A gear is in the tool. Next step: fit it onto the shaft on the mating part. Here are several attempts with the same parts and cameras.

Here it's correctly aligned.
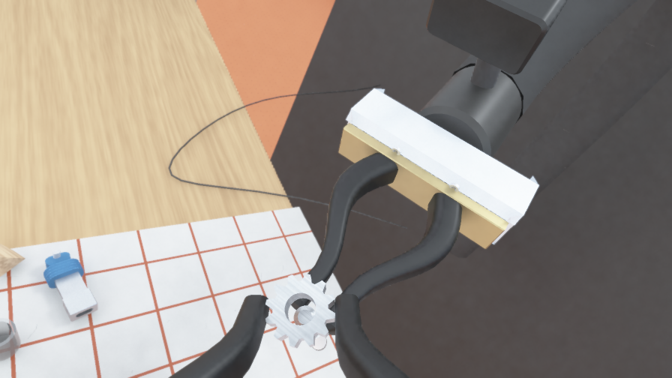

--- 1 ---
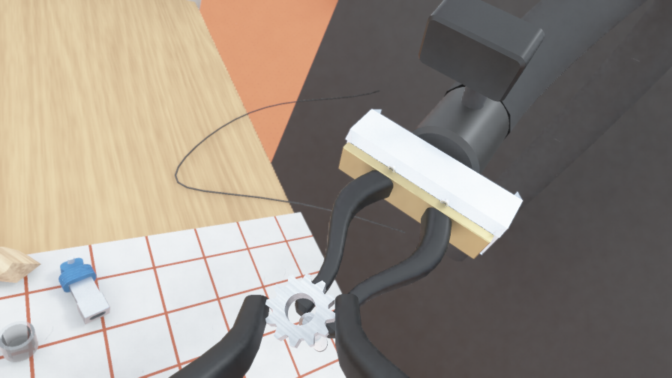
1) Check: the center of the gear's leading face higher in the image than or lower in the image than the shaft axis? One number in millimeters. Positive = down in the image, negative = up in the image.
0.0
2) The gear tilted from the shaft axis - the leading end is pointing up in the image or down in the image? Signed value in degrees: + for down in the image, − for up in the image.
0.0
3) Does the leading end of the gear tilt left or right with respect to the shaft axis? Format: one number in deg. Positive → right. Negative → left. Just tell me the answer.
-0.4
